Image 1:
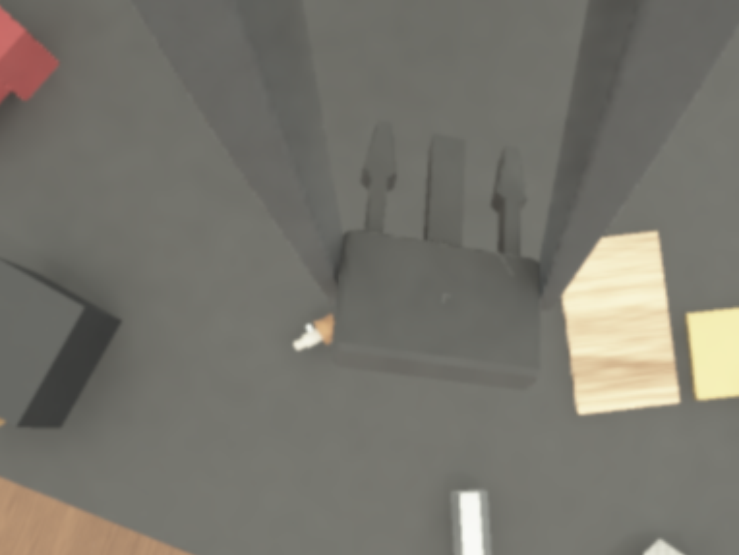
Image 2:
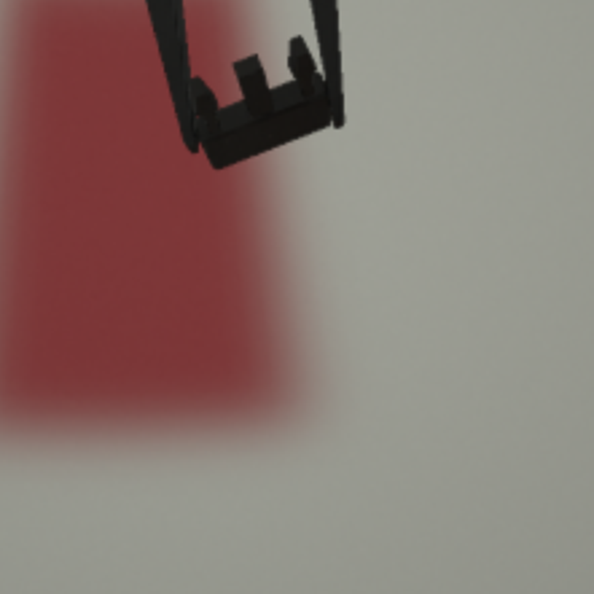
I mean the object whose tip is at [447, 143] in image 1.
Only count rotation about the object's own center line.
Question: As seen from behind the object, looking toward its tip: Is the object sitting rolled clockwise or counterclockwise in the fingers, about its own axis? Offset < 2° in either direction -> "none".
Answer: clockwise

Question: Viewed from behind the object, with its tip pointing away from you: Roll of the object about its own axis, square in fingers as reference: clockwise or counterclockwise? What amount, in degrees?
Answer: clockwise, 12°
